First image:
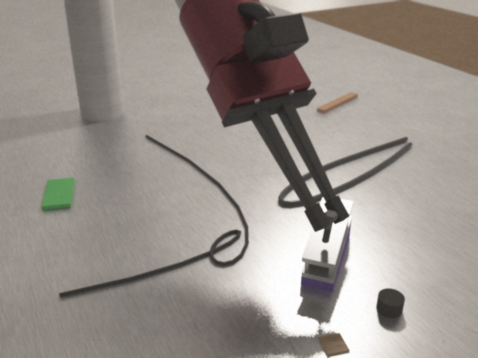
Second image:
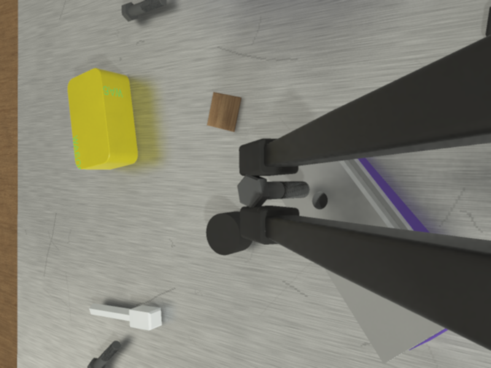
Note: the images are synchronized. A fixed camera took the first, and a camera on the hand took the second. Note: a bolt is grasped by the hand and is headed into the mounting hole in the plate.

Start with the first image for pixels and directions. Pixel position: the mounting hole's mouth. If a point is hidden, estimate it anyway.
(325, 240)

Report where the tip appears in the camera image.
(325, 240)

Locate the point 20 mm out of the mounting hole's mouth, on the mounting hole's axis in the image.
(326, 222)

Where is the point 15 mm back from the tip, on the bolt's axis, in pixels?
(328, 227)

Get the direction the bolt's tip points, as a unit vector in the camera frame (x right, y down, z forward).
[-0.06, 0.80, 0.60]

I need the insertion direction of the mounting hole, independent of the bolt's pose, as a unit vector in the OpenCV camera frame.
[0.06, 0.78, 0.62]

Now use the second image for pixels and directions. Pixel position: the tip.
(303, 189)

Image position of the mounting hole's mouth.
(319, 200)

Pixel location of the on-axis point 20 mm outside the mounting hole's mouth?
(288, 195)

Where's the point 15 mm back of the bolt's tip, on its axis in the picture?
(277, 190)

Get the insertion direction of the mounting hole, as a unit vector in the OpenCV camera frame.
[0.64, 0.12, 0.76]

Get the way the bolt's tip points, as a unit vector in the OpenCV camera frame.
[0.67, 0.00, 0.74]

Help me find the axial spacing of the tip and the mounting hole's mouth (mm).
5.0

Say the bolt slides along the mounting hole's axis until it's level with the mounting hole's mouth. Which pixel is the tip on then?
(310, 190)

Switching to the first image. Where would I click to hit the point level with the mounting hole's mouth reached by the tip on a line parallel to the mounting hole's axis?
(325, 245)

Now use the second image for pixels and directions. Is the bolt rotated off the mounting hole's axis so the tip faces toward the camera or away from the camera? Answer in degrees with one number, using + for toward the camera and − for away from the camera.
1.2

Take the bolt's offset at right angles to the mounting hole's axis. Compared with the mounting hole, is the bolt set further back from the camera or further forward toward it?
Further back

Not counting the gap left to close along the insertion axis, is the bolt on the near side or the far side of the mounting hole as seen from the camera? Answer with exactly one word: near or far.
far

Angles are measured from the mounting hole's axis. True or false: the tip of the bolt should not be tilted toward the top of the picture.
True

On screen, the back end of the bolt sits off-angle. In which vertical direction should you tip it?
Up

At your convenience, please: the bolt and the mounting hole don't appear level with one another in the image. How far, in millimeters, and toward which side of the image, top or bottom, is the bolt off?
Toward the top, 2.9 mm
